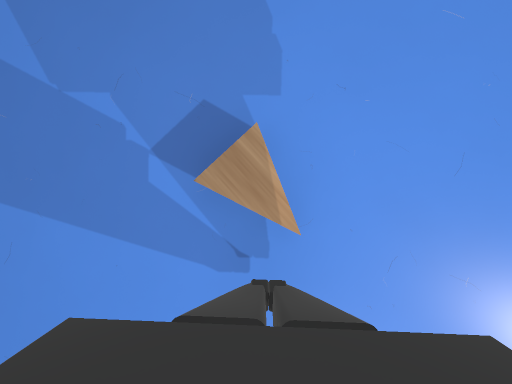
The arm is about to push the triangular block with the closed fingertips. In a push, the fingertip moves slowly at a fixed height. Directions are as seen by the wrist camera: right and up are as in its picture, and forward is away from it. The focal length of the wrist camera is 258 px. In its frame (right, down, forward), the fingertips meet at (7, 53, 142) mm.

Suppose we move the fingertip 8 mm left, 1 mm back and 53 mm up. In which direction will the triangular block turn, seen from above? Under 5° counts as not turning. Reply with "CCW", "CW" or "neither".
CCW
